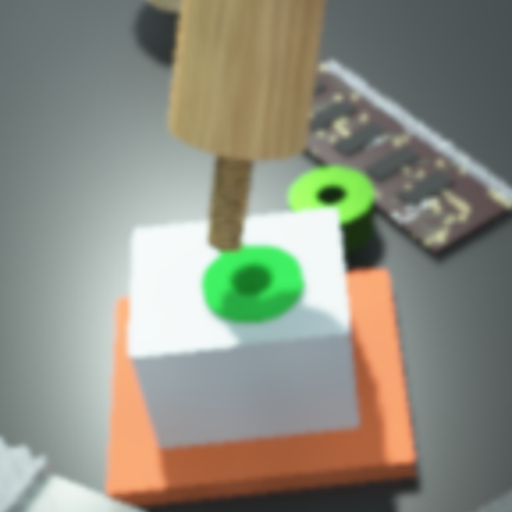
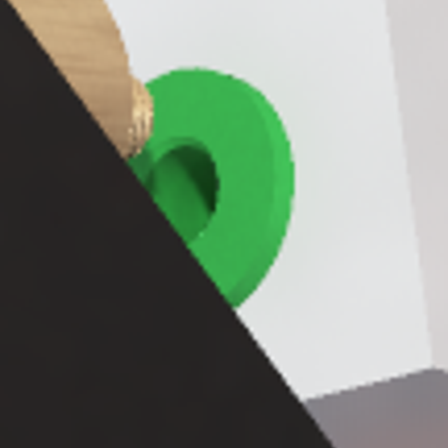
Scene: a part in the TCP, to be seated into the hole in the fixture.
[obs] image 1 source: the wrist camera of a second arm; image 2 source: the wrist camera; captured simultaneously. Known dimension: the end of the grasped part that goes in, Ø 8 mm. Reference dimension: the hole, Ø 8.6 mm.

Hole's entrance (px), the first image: (251, 278)
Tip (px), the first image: (223, 245)
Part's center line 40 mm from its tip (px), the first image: (248, 48)
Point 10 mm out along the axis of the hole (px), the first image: (245, 242)
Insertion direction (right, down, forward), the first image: [0.07, 0.61, 0.79]
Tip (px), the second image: (112, 115)
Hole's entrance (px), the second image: (173, 194)
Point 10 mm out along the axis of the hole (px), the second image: (87, 170)
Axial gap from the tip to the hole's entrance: 8.4 mm
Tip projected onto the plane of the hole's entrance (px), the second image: (184, 137)
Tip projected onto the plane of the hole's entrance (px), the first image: (230, 275)
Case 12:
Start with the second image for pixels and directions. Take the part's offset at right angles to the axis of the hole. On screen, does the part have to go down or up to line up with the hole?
Down
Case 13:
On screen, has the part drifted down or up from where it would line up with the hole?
Up
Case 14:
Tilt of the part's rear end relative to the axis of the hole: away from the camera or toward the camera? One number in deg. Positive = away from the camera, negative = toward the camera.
-22
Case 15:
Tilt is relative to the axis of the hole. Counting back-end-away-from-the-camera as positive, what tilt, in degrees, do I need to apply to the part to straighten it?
22 degrees
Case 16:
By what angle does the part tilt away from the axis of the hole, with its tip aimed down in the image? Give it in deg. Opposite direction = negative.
-6
